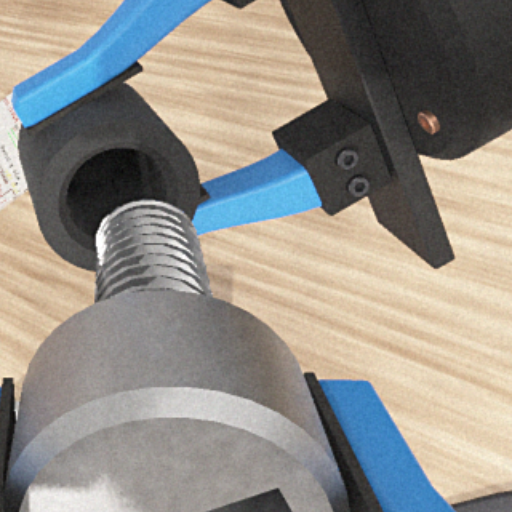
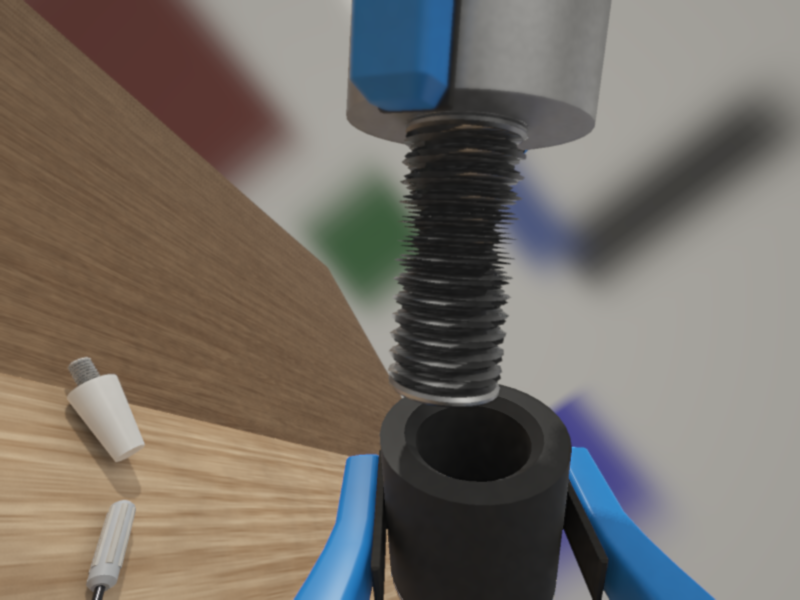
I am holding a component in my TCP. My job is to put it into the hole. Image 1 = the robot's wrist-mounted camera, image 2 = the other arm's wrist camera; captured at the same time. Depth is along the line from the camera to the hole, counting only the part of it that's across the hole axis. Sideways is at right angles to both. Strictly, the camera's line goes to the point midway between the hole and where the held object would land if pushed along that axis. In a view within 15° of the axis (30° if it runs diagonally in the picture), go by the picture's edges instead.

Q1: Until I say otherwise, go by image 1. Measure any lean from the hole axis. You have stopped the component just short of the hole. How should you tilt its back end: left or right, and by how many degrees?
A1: Right, 12°

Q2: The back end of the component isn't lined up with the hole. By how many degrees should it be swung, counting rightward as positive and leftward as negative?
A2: +12°

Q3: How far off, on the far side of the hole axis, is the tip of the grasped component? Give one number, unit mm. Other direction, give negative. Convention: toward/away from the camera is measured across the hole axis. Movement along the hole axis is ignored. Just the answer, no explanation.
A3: 5

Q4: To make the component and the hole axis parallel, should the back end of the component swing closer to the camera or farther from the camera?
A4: Farther

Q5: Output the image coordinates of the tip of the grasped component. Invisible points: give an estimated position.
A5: (147, 242)

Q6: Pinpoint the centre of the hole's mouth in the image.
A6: (119, 199)

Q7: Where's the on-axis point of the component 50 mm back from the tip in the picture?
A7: (166, 452)

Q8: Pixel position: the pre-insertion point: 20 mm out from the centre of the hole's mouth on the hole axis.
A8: (148, 251)

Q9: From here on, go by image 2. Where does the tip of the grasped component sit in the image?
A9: (442, 386)

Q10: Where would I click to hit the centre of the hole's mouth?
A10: (472, 430)

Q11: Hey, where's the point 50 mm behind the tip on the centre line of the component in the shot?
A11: (469, 82)

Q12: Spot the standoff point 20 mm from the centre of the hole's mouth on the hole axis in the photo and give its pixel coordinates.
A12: (473, 332)

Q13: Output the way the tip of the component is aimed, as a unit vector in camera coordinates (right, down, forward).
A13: [-0.07, 0.99, 0.15]

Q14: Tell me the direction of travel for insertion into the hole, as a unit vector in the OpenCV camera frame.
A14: [0.05, 0.93, 0.36]

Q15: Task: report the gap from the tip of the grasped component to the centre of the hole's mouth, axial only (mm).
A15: 10 mm

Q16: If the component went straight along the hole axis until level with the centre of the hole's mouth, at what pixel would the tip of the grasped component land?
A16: (443, 433)

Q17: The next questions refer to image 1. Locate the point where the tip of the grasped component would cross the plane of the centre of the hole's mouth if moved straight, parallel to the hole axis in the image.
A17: (133, 217)

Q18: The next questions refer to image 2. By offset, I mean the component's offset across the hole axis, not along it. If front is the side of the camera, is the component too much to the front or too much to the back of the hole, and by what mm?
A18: Too much to the front, 1 mm.

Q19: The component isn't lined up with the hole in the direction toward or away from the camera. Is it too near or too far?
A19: Too near
